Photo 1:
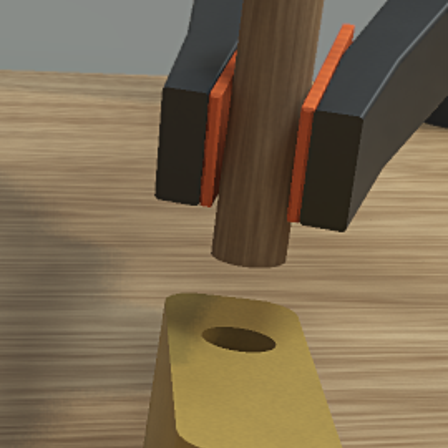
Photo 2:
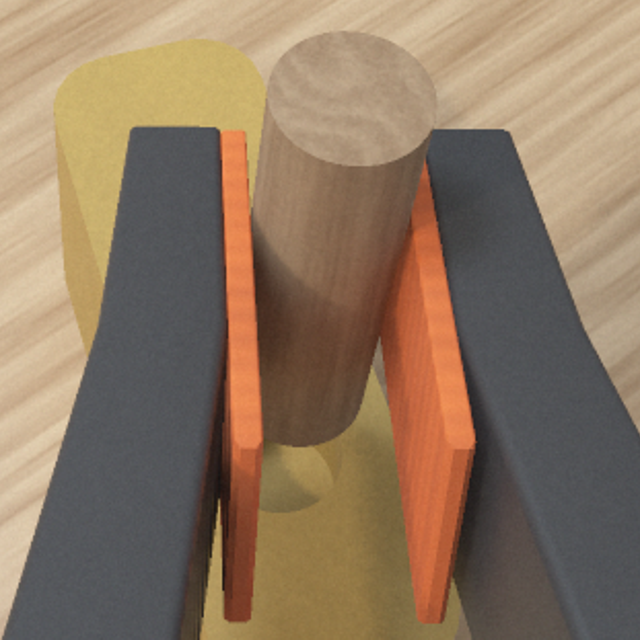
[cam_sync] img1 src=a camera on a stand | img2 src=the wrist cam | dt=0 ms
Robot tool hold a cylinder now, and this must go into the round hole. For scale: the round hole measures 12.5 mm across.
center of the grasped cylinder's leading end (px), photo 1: [248, 256]
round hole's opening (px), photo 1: [238, 339]
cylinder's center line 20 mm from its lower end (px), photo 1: [264, 137]
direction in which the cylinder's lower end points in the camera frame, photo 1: [-0.05, 0.92, 0.40]
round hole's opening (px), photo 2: [277, 451]
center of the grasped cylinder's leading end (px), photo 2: [296, 385]
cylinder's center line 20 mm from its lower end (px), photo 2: [318, 267]
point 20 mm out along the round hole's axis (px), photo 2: [292, 356]
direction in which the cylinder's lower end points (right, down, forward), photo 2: [-0.04, 0.62, 0.78]
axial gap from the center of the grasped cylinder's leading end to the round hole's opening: 14.5 mm
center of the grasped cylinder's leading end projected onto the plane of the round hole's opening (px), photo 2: [285, 452]
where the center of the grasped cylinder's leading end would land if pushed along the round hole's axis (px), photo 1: [234, 338]
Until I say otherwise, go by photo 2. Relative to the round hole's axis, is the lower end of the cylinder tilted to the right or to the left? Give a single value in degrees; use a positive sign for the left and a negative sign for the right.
+1
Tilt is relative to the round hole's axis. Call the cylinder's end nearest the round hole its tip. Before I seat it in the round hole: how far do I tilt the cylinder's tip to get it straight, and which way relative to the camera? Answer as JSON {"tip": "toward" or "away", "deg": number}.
{"tip": "away", "deg": 2}
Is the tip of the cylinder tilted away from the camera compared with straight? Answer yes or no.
no
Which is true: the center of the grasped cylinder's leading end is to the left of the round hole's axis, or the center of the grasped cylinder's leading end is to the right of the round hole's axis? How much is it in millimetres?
0.7 mm right
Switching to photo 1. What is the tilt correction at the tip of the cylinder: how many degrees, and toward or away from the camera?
2° toward the camera
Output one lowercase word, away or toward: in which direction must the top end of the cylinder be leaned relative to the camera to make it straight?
away
